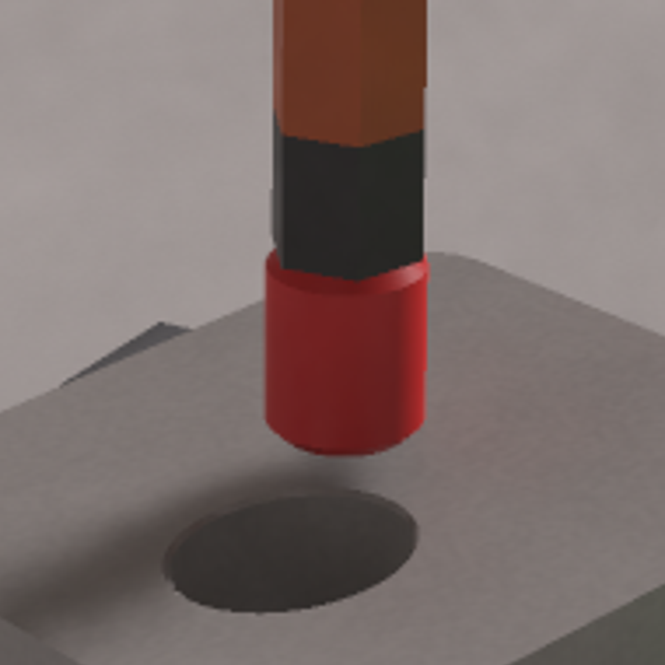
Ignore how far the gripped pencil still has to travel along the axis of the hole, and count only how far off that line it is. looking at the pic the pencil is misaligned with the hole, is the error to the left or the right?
to the right
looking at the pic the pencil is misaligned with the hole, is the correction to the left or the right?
to the left
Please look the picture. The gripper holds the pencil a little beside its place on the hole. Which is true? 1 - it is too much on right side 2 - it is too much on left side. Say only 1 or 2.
1
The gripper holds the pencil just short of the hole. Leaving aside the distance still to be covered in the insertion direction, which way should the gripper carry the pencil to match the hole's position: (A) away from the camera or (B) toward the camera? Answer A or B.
B
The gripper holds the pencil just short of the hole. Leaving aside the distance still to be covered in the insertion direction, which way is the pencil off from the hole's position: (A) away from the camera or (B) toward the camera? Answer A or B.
A
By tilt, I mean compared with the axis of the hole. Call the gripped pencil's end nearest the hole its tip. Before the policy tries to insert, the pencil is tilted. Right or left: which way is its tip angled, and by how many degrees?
Left, 7 degrees
